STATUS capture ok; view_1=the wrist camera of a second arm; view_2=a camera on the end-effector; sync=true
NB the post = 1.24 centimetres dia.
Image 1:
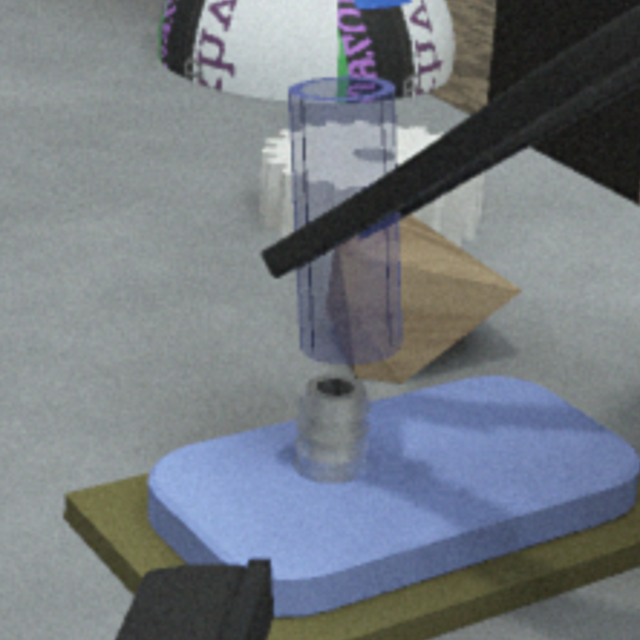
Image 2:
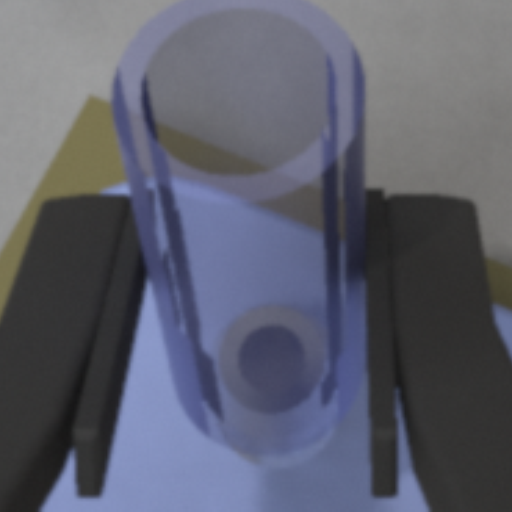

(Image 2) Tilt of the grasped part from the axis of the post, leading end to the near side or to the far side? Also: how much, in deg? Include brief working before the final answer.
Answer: If it were straight, the grasped part would be seen about 16° from end-on
It's seen about 23° from end-on
Its back end leans 23 - 16 = 7° to the far side, so its leading end points to the near side
=> Near side, 7°
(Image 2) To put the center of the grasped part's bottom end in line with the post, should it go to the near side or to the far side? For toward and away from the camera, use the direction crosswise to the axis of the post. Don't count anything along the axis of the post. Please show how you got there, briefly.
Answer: Image 2: leading end at [268, 360], post at [271, 358]
Image 1: leading end at [351, 346], post at [335, 387]
Let g be the gap along the axis, d the offset away from image 2's camera, and s the offset to the right in image 2
s ≈ -0.3 mm
In image 2 it looks -0.1 mm out along the axis: 0.28 g + 0.96 d = -0.1
In image 1 it looks 6.8 mm out along the axis: 0.9 g + 0.18 d + 0.4 s = 6.8
Solving: g = 8.2 mm, d = -2.5 mm
=> Far side
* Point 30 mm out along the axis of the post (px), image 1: [346, 218]
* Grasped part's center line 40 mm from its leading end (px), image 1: [342, 109]
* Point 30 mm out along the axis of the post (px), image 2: [255, 242]
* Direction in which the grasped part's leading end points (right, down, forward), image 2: [0.01, 0.65, 0.76]
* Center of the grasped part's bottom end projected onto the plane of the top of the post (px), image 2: [272, 386]
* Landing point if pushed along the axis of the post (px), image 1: [348, 391]
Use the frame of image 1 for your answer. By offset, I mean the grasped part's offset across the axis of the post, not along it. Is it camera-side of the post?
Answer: Yes.
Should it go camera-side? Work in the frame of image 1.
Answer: No.
